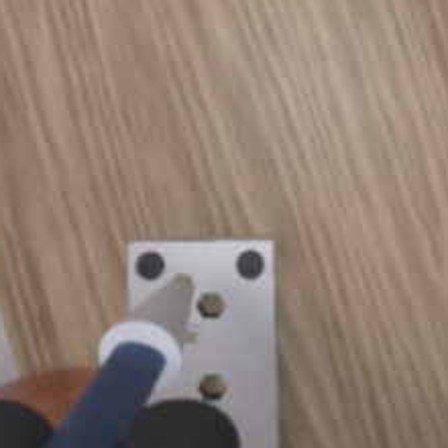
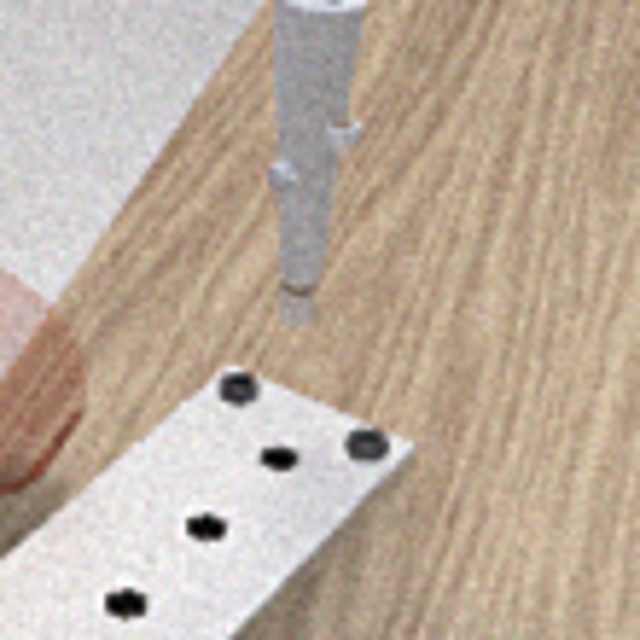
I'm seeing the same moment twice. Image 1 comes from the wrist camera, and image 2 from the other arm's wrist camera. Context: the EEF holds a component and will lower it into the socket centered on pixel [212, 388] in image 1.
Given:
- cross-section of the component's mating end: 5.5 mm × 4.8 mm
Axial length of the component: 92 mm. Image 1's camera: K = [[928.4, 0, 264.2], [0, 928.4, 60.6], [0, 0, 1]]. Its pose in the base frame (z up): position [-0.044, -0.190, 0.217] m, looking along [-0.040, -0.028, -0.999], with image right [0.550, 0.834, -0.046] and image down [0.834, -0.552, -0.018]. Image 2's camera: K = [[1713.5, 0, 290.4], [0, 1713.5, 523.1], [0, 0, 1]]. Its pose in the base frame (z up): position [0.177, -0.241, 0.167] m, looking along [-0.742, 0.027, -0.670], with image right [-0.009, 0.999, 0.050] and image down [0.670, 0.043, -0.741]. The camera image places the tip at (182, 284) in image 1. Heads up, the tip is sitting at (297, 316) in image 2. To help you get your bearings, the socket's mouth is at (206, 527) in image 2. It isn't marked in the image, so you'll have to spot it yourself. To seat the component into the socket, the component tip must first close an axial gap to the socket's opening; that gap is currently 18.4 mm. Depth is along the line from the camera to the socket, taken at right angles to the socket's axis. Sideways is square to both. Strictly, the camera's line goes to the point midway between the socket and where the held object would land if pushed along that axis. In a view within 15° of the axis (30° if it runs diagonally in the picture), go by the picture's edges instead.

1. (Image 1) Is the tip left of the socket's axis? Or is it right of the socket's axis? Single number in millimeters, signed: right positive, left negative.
-14.4

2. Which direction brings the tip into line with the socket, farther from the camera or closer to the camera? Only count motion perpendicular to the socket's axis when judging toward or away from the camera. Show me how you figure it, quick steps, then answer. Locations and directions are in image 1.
Image 1: tip at (182, 284), socket at (212, 388)
Image 2: tip at (297, 316), socket at (206, 527)
Let g be the gap along the axis, d the offset away from image 1's camera, and s the offset to the right in image 1
s ≈ -14.4 mm
In image 1 it looks -17.3 mm out along the axis: 0.33 g + 0.94 d + 0.09 s = -17.3
In image 2 it looks 30.2 mm out along the axis: 0.74 g - 0.36 d - 0.57 s = 30.2
Solving: g = 18.3 mm, d = -23.5 mm
So: Farther
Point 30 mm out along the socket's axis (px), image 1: (196, 440)
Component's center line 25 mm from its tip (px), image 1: (163, 316)
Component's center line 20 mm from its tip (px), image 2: (305, 194)
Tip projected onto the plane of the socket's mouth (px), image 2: (290, 418)
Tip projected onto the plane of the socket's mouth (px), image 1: (193, 266)

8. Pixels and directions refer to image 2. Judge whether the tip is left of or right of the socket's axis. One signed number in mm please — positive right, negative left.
11.3

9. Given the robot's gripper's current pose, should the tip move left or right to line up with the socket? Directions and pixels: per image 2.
Left

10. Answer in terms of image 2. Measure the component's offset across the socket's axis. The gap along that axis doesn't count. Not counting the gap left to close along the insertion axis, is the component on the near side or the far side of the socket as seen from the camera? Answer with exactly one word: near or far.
far
